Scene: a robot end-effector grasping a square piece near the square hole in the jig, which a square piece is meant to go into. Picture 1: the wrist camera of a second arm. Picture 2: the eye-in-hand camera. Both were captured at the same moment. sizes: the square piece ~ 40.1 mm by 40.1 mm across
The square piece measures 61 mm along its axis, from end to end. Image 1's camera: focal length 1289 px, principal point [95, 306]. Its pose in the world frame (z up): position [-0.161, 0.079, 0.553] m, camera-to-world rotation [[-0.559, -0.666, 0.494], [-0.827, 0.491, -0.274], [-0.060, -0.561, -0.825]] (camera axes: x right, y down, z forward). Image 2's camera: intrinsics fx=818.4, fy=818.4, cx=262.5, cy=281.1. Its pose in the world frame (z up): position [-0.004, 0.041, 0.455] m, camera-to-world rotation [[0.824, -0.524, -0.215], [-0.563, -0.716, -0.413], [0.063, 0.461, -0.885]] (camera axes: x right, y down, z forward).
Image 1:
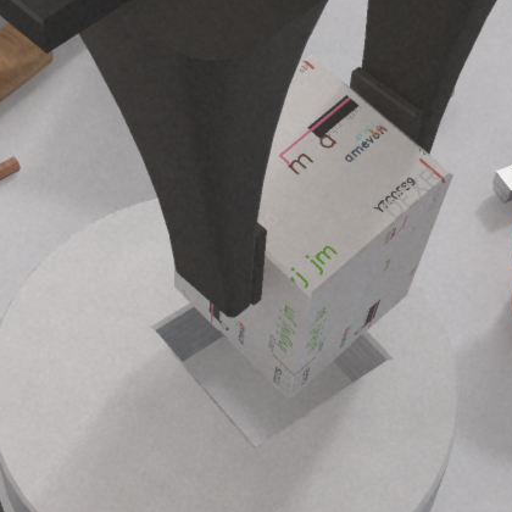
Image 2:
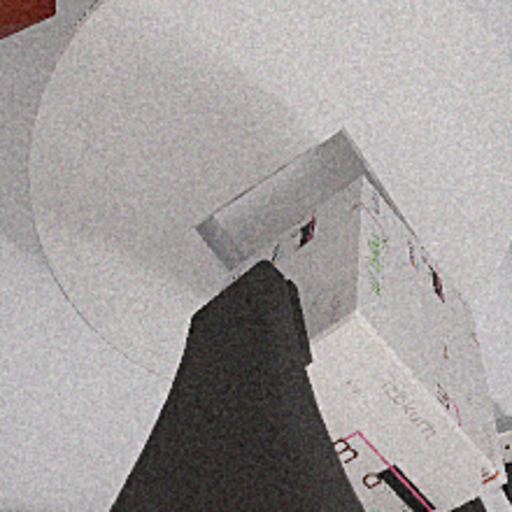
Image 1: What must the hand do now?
Swing the square piece's tail end 11° to the far side, pivoting on its leading end. Roll it 6° clockwise, as seen from its tail end. Move the square piece 3.5 mm left and 6.8 mm to the near side. Then guide it straight in.
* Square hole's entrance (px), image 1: [269, 342]
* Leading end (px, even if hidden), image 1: [289, 292]
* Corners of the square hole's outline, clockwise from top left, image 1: [154, 328], [282, 250], [388, 357], [255, 444]
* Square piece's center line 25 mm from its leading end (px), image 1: [297, 247]
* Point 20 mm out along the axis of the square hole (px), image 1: [274, 297]
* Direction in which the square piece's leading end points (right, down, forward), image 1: [0.06, 0.40, 0.92]
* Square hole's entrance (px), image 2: [314, 247]
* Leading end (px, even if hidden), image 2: [346, 289]
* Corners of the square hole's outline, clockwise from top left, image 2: [194, 229], [342, 131], [429, 264], [290, 349]
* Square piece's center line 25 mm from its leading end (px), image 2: [342, 345]
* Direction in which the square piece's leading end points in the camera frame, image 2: [0.12, -0.45, 0.88]
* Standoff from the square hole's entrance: 13.3 mm
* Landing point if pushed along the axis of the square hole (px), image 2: [338, 263]
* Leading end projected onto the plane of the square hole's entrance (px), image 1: [286, 322]

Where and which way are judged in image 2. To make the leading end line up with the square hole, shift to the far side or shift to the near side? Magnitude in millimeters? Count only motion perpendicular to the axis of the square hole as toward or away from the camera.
Near side, 6.2 mm
